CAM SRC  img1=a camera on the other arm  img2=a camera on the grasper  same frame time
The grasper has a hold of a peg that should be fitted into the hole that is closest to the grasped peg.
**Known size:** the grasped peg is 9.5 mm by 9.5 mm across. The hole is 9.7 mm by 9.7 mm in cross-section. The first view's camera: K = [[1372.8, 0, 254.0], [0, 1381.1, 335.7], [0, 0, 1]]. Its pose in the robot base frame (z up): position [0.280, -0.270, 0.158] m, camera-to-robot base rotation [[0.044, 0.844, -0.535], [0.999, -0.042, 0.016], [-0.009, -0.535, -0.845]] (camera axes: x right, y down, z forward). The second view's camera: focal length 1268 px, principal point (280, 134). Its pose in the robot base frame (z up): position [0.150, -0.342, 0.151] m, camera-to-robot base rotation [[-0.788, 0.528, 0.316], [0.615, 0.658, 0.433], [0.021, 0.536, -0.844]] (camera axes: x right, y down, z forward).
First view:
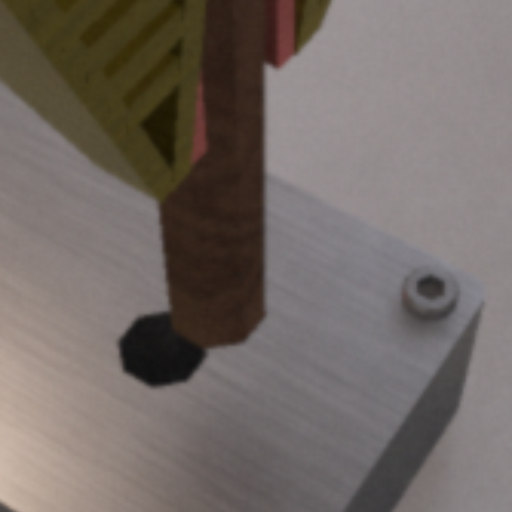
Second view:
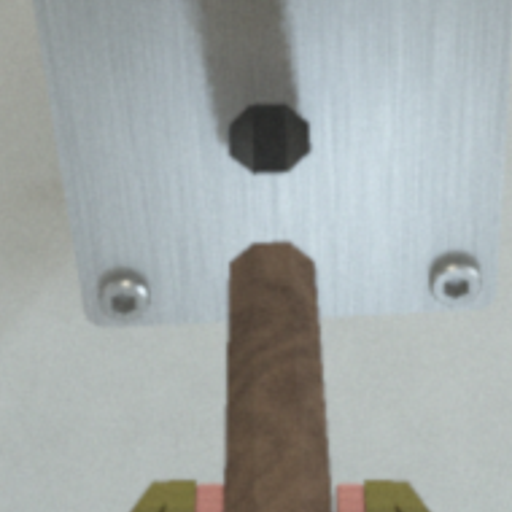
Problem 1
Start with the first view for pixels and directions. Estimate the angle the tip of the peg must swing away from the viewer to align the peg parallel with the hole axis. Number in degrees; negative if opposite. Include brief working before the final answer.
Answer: If it were straight, the peg would be seen about 33° from end-on
It's seen about 33° from end-on
Its tail end leans 33 - 33 = 0°
=> 0

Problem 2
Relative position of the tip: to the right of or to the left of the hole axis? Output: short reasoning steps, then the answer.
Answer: Tip at (217, 311), hole at (162, 348)
Gap along the axis ≈ 14.6 mm
Pushed straight in, it lands at (221, 383)
Its miss has a component of 55.2 px to the right
Scale that way ≈ 8.9 px/mm
Offset = 55.2 / 8.9 = 6.2 mm
=> right

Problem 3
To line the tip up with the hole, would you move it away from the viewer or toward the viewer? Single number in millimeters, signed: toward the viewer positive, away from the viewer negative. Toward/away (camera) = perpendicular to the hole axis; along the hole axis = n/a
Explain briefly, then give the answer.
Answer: The first view: tip at (217, 311), hole at (162, 348)
The second view: tip at (272, 272), hole at (268, 139)
Let g be the gap along the axis, d the offset away from the first view's camera, and s the offset to the right in the first view
s ≈ 6.2 mm
In the first view it looks 3.1 mm out along the axis: 0.53 g + 0.85 d - 0.03 s = 3.1
In the second view it looks 14.7 mm out along the axis: 0.54 g - 0.55 d + 0.64 s = 14.7
Solving: g = 14.6 mm, d = -5.2 mm
=> -5.2
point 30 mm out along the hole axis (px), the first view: (141, 180)
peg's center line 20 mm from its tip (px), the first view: (210, 188)
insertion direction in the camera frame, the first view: [0.01, 0.54, 0.84]
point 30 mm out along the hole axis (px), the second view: (272, 305)
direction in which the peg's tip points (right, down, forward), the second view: [-0.02, -0.54, 0.84]
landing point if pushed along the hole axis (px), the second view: (270, 196)
